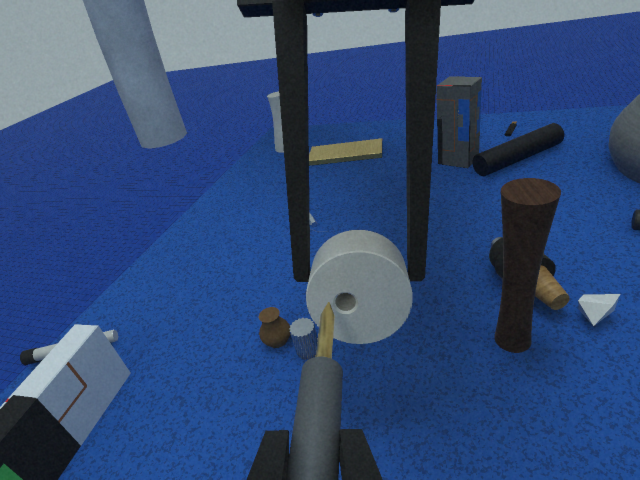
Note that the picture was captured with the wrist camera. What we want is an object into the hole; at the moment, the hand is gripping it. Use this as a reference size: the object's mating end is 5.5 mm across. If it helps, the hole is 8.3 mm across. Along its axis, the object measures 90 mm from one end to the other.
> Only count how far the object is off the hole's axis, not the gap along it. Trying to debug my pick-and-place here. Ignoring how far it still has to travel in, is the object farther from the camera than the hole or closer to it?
Closer

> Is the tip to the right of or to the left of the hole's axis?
left

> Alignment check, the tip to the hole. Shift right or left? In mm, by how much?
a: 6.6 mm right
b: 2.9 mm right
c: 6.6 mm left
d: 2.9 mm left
a

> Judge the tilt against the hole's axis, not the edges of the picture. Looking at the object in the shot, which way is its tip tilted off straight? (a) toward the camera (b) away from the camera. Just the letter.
a

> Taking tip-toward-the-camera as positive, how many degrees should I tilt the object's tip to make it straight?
-9 degrees
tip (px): (328, 302)
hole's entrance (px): (345, 303)
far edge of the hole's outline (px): (344, 312)
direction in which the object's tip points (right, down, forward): [0.08, -0.51, 0.86]
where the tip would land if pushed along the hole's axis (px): (329, 297)
